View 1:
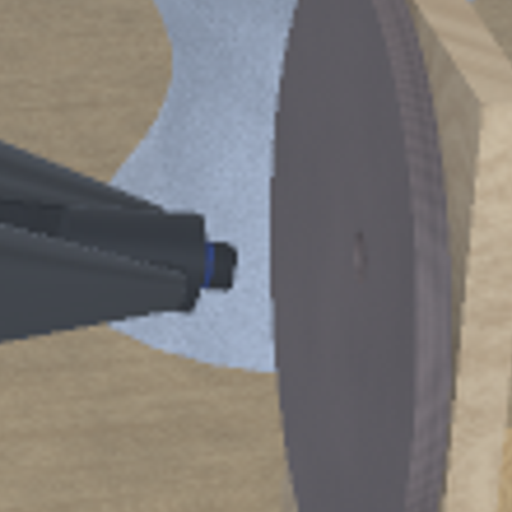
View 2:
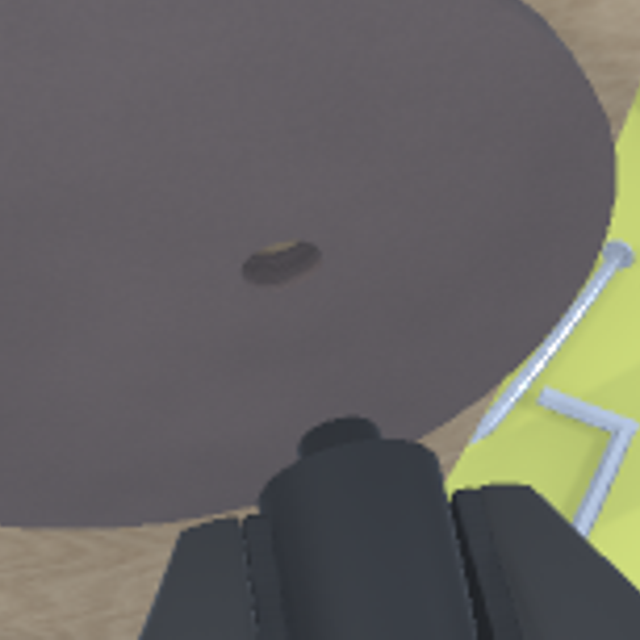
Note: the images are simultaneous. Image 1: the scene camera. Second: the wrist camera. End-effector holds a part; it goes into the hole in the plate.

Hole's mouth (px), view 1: (360, 258)
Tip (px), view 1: (231, 268)
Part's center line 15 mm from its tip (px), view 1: (138, 257)
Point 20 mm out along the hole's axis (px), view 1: (238, 262)
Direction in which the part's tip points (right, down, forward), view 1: [0.97, 0.08, 0.23]
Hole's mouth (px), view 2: (281, 267)
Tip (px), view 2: (338, 439)
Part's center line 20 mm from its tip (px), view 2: (377, 622)
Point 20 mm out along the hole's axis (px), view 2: (321, 428)
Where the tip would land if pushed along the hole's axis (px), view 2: (294, 267)
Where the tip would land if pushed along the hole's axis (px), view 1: (362, 264)
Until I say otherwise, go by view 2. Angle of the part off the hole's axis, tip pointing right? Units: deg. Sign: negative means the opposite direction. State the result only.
1.0
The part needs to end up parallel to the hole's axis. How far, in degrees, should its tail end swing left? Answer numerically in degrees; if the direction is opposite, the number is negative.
-1.0
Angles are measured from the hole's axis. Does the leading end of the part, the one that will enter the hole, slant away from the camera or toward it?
away
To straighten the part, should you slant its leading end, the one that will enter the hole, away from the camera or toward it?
toward
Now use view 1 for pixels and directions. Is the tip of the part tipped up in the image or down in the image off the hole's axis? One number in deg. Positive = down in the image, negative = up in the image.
8.1
